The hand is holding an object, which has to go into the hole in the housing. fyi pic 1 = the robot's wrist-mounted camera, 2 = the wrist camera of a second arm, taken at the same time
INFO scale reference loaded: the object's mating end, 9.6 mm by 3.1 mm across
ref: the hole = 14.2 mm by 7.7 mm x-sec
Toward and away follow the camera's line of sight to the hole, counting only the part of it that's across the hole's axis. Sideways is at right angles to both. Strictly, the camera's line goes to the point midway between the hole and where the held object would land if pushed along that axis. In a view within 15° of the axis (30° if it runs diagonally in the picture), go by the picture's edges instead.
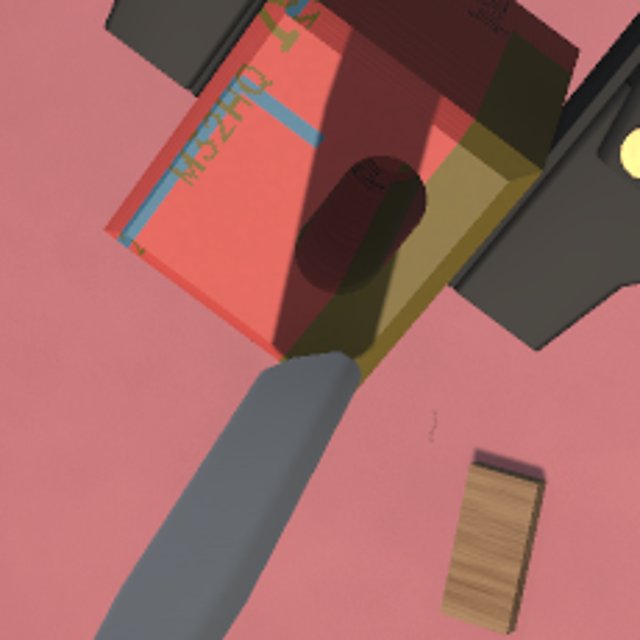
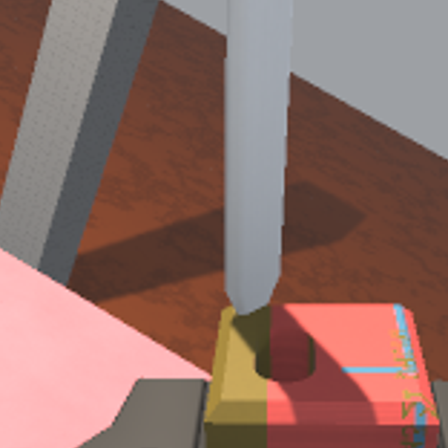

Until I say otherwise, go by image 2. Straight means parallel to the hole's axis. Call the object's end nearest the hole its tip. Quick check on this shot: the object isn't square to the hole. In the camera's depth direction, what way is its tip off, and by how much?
Away from the camera, 3°
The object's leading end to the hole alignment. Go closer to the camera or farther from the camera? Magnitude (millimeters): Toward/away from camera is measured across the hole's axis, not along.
13 mm closer
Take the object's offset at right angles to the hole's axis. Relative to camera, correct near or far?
Near
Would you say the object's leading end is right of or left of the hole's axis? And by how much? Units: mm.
4 mm left
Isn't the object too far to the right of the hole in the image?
No
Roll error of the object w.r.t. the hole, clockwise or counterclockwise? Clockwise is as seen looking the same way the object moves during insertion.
Clockwise
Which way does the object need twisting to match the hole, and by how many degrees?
Counterclockwise, 42°
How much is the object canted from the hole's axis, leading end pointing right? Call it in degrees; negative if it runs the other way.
-2
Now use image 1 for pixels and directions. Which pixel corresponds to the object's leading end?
(317, 364)
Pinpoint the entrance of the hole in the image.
(359, 226)
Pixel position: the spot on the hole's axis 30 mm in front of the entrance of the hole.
(291, 359)
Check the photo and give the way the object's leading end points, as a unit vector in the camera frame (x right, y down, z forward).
[0.30, -0.37, 0.88]
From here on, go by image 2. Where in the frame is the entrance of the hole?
(285, 353)
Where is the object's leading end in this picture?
(252, 306)
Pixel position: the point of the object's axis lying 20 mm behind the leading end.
(255, 167)
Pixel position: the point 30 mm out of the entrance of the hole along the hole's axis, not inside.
(287, 111)
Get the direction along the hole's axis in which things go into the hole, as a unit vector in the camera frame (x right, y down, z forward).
[0.01, 0.83, 0.55]
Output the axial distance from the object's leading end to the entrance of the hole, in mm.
0
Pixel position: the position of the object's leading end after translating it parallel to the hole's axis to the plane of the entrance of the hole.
(252, 308)
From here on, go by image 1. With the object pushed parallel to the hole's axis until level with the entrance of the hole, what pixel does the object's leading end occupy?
(317, 363)
